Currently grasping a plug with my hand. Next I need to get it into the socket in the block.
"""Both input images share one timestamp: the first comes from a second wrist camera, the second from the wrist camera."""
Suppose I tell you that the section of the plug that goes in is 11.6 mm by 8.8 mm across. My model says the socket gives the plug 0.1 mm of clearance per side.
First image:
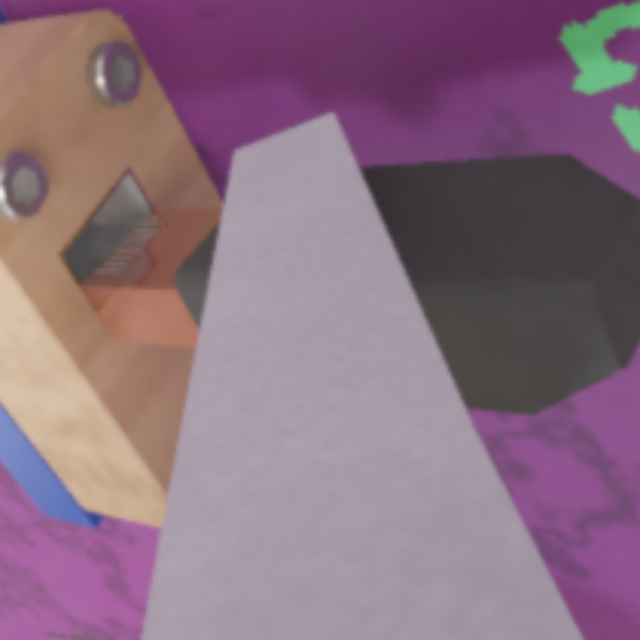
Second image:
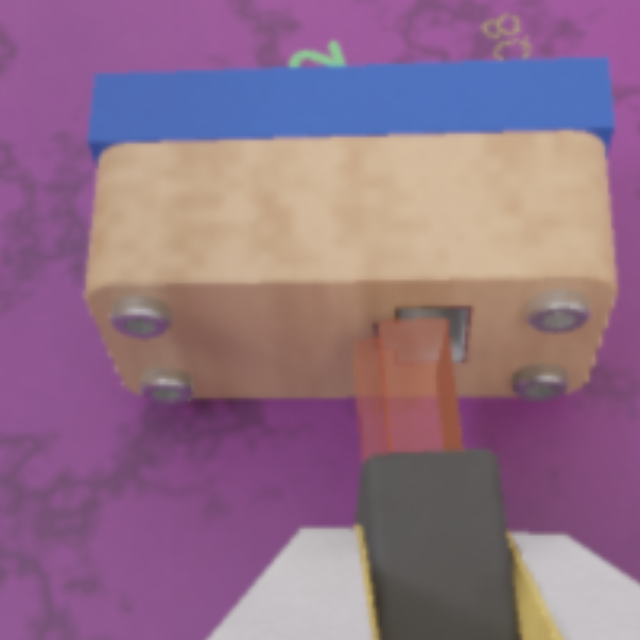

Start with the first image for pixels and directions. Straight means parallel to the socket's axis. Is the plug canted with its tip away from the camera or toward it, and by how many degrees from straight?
Tip away from the camera, 5°

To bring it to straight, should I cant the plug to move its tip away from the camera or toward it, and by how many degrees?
Tip toward the camera, 5°
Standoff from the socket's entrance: 2.4 mm
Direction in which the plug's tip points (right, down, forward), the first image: [-0.70, -0.05, 0.72]

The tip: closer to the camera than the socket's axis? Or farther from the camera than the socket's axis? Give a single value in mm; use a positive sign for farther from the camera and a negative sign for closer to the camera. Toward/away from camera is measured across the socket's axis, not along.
0.2
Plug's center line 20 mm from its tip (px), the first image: (291, 278)
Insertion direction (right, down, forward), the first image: [-0.75, -0.07, 0.66]
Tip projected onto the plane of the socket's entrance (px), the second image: (408, 326)
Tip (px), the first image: (131, 274)
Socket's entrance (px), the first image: (113, 239)

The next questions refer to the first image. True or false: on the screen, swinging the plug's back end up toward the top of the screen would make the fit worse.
True
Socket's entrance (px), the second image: (431, 336)

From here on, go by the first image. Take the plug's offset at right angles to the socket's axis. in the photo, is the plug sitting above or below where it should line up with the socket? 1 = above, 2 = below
2

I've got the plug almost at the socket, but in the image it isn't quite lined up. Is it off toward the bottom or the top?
bottom
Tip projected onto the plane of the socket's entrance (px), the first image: (113, 273)
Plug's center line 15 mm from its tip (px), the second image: (422, 482)
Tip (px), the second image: (408, 347)
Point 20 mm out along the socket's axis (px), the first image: (280, 244)

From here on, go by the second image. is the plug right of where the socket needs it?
no

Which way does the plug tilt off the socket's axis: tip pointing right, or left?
Left

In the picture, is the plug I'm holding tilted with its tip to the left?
Yes
